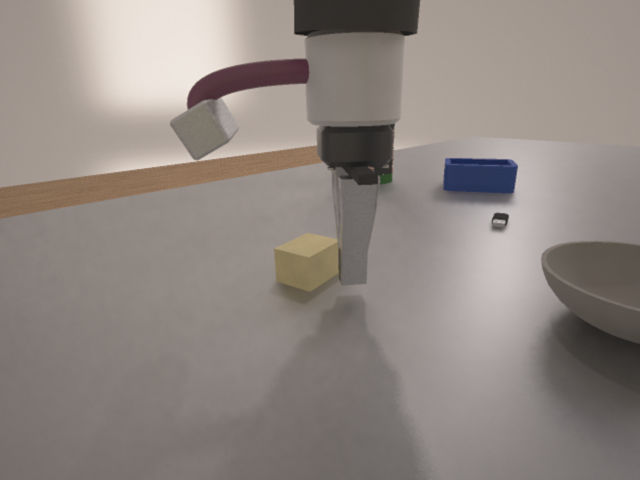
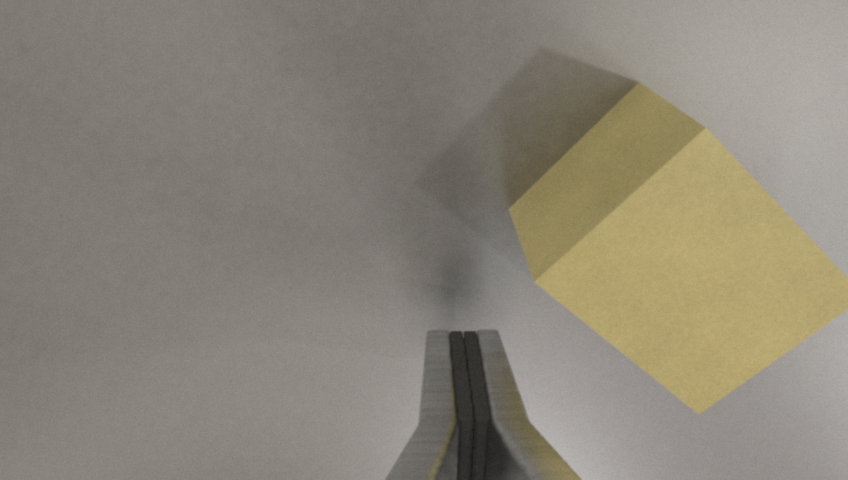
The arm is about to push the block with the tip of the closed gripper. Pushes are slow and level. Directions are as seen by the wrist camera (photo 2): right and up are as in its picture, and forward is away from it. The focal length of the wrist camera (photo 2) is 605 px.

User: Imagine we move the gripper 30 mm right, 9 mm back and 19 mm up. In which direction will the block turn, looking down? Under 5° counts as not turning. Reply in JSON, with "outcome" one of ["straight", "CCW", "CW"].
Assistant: {"outcome": "straight"}
